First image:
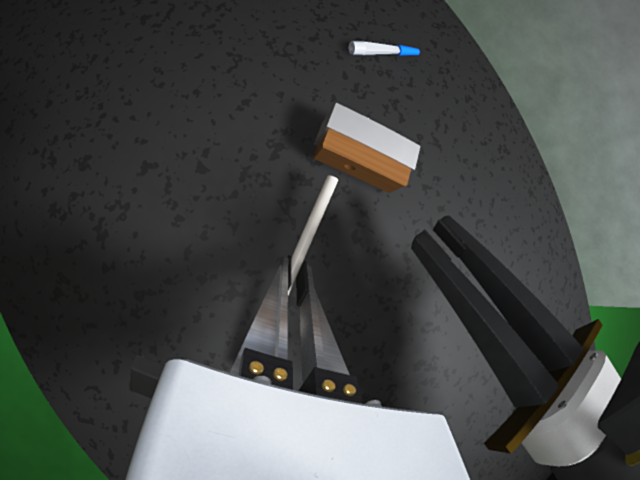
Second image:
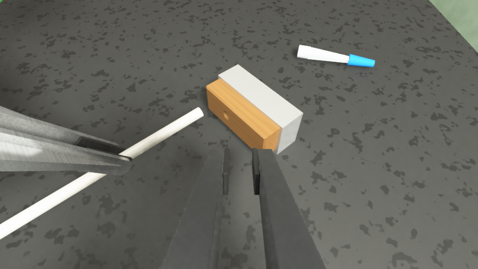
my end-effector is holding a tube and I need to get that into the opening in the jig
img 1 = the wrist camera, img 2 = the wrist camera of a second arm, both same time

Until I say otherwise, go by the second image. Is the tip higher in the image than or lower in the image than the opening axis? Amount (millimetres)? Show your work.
Tip at x=200, y=111, opening at x=226, y=115
Gap along the axis ≈ 14.3 mm
Pushed straight in, it lands at x=217, y=101
Its miss has a component of 16.7 px toward the top of the picture
Scale that way ≈ 1.46 px/mm
Offset = 16.7 / 1.46 = 11.4 mm
Answer: Higher, 11.4 mm
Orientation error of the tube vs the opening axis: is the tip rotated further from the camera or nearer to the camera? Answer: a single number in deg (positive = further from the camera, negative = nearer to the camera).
-6
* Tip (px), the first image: x=332, y=178
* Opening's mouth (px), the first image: x=349, y=167
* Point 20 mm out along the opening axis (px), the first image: x=340, y=195
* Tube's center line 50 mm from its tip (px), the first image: x=299, y=255
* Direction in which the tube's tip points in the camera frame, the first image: [0.39, -0.91, 0.11]
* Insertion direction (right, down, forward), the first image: [0.31, -0.93, 0.18]
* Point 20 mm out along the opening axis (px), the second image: x=203, y=130
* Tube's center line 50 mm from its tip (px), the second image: x=131, y=152
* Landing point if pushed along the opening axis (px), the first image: x=339, y=157
